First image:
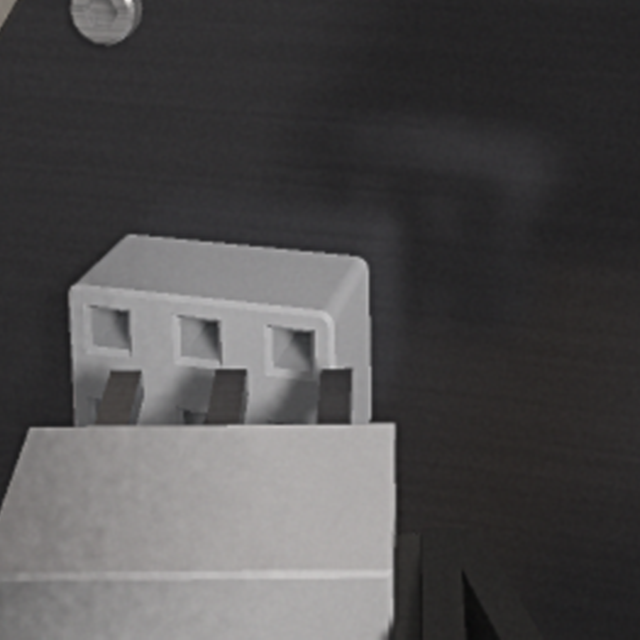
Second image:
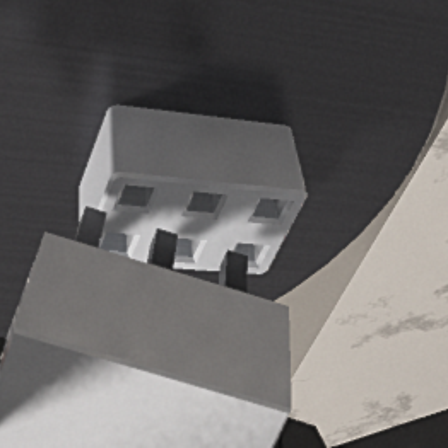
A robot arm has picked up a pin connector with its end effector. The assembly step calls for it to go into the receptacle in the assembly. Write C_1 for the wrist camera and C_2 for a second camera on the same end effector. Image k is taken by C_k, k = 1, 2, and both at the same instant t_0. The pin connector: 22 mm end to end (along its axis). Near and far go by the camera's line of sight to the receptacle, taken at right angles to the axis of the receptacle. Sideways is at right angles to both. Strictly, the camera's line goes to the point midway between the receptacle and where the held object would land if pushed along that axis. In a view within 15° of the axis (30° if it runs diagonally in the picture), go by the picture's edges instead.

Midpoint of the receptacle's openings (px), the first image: (198, 388)
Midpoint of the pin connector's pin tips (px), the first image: (234, 425)
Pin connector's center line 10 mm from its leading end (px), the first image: (217, 531)
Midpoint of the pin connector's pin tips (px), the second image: (152, 268)
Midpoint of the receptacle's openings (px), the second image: (194, 228)
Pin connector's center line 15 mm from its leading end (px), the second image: (133, 382)
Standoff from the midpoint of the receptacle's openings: 5.1 mm
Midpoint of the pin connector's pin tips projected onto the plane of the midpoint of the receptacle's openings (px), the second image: (149, 228)
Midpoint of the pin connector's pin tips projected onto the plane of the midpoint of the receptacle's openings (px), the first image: (258, 389)
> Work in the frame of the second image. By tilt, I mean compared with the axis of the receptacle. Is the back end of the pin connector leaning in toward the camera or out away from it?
toward
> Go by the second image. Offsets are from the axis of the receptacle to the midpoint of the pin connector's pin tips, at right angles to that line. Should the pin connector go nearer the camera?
No
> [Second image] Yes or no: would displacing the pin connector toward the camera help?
No
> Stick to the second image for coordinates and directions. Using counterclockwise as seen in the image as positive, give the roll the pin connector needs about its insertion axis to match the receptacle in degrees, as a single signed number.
2
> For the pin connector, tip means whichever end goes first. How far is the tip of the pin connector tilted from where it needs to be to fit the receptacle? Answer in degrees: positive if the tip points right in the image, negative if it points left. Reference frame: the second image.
+9°
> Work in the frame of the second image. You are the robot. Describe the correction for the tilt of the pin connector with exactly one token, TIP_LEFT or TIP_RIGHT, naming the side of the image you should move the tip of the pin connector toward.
TIP_LEFT
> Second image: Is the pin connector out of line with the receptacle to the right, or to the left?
left
